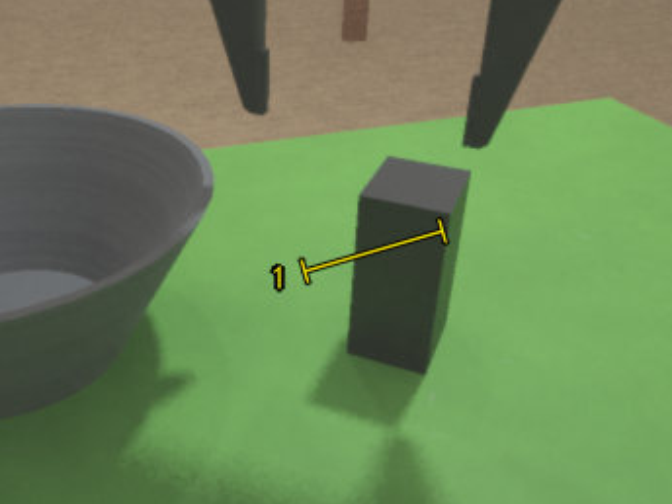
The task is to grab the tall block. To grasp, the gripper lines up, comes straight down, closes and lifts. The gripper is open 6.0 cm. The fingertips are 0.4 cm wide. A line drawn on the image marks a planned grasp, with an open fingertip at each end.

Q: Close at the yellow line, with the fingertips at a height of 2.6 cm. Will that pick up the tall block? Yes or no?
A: No
